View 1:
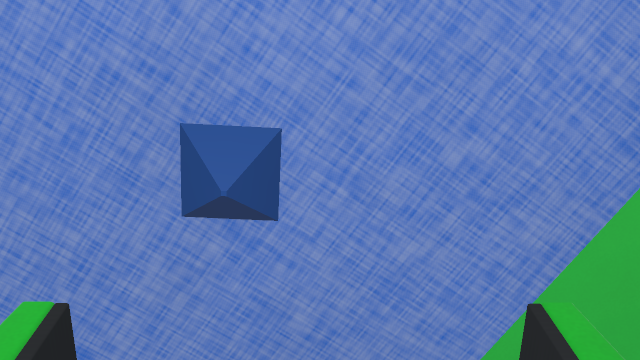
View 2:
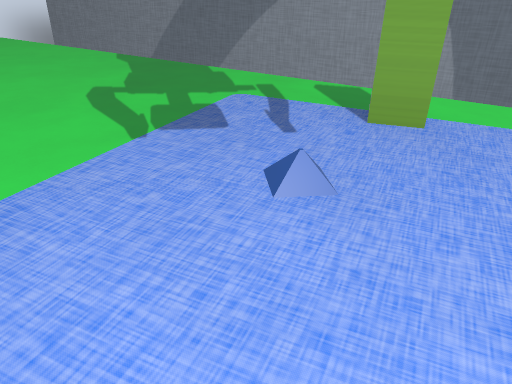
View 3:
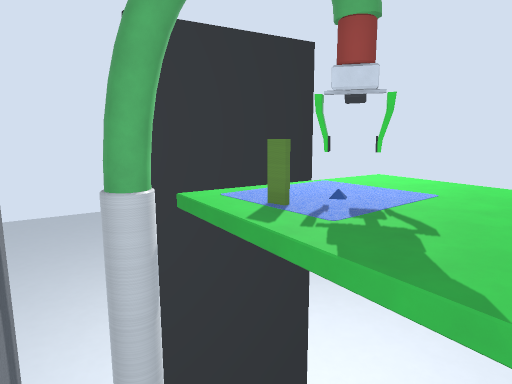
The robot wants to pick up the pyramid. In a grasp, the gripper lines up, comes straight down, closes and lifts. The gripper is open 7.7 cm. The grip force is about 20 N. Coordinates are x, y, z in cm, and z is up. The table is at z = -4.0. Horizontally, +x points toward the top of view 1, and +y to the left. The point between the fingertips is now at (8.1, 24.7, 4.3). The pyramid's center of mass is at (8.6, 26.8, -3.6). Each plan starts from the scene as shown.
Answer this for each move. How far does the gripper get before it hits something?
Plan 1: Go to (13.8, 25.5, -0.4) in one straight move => All the way
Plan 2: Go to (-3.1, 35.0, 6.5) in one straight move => About 8.7 cm
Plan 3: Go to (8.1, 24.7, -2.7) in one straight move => All the way
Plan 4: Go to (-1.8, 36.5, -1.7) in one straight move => About 8.9 cm
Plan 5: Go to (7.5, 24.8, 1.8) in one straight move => All the way
